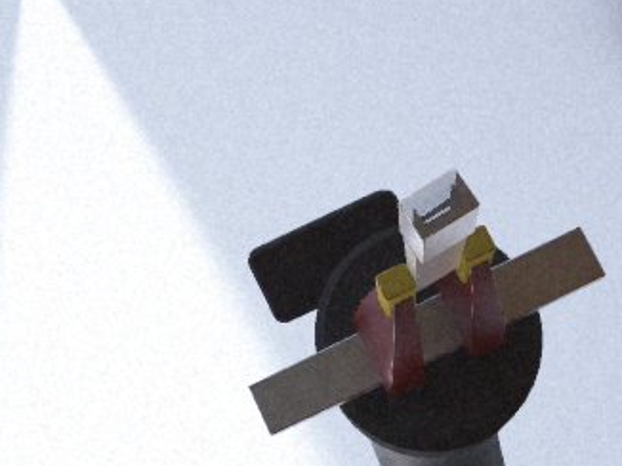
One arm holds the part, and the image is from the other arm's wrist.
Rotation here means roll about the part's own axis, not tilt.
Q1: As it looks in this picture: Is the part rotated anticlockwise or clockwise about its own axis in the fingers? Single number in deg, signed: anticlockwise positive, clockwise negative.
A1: 6
